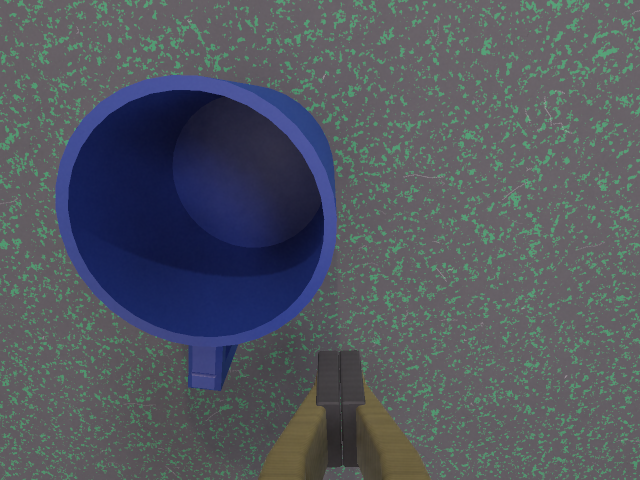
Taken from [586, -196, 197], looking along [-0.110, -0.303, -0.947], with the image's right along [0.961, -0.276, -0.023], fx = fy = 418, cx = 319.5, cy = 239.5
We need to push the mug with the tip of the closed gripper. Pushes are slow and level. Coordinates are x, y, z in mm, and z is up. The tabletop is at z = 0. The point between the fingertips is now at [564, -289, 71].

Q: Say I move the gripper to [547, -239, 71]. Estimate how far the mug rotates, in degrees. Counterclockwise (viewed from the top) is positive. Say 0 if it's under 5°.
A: 0
